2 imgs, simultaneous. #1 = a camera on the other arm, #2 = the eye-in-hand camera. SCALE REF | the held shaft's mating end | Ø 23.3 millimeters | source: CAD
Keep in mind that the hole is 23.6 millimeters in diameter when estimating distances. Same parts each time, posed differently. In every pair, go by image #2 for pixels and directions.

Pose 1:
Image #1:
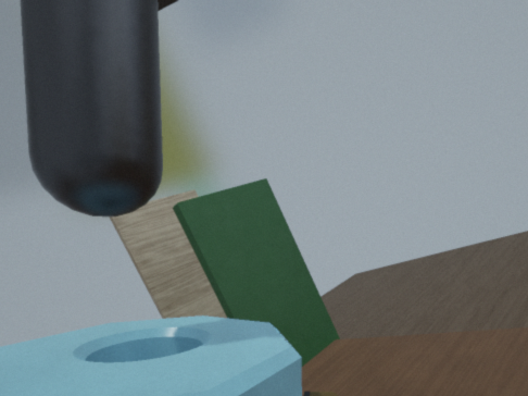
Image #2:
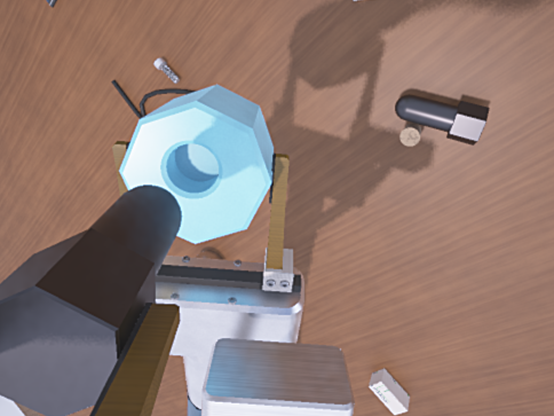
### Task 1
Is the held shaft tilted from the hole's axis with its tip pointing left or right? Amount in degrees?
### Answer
0°
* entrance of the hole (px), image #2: (191, 170)
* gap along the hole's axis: 28.5 mm

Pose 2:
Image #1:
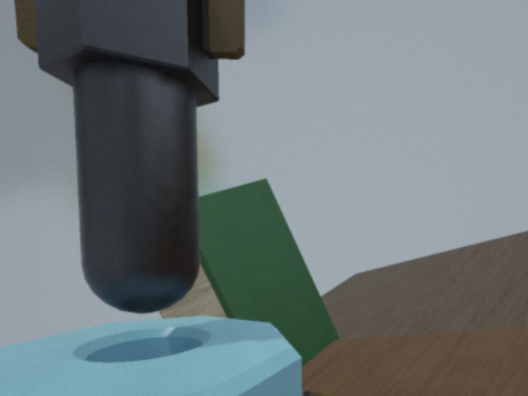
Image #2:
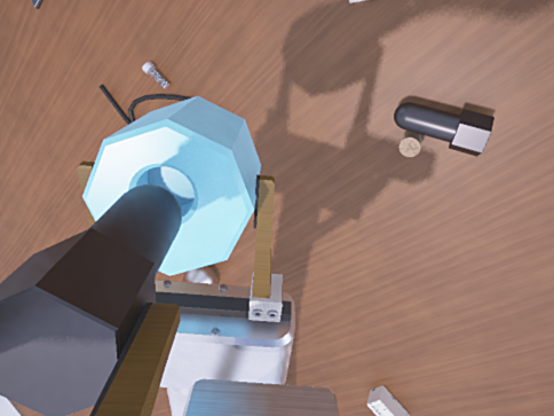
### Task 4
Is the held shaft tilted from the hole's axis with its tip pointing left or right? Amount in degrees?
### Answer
0°
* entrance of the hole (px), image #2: (163, 196)
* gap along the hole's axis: 7.1 mm

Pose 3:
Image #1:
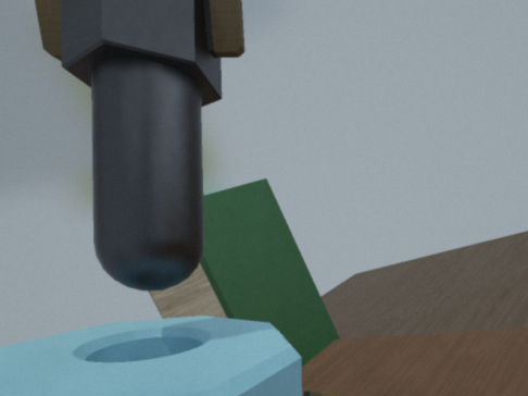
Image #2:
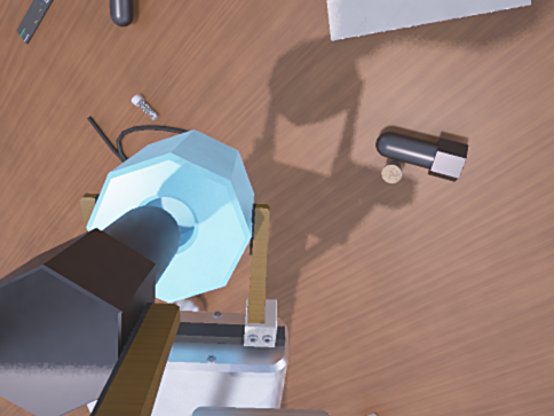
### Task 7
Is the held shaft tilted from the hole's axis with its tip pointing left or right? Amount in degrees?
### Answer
2° right
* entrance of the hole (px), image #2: (165, 225)
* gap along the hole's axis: 11.3 mm

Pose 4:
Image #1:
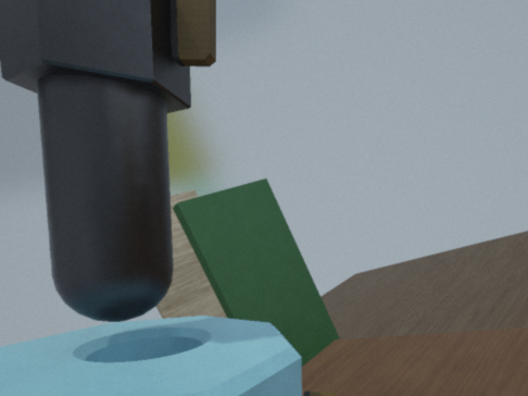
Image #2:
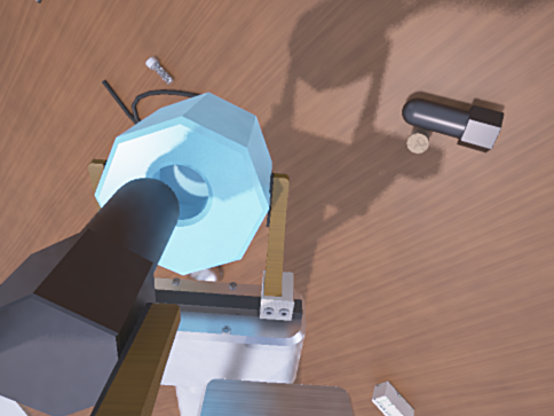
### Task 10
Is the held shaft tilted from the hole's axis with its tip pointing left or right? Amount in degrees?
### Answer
0°
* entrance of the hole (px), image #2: (177, 195)
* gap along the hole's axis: 5.0 mm
